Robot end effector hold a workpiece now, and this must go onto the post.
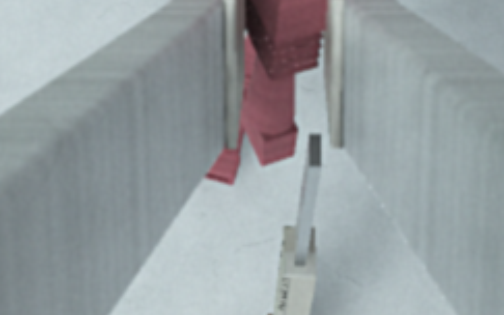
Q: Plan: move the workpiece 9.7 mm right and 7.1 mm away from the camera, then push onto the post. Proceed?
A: Not yet. Tilt the workpiece's upper end 3 degrees toward the camera, pivoting on its lower end. Roll it 23 degrees clockwise, as seen from its upper end. Then make that move, and push it straight on.

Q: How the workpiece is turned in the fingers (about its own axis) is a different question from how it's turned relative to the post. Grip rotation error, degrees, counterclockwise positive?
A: +23°

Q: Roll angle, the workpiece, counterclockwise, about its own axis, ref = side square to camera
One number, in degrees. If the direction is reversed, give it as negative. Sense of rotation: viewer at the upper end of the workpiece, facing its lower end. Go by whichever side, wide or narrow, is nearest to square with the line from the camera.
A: 28

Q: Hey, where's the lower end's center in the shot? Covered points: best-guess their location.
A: (266, 136)

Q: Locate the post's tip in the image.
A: (315, 150)

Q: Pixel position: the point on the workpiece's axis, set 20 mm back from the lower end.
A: (274, 72)

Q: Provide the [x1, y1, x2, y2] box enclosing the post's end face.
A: [308, 133, 321, 167]

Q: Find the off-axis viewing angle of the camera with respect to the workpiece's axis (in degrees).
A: 33

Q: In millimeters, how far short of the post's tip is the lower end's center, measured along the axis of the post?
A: 15.4 mm

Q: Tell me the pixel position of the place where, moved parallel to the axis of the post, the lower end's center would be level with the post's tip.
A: (263, 176)

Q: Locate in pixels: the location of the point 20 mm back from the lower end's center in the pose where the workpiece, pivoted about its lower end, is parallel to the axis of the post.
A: (271, 77)
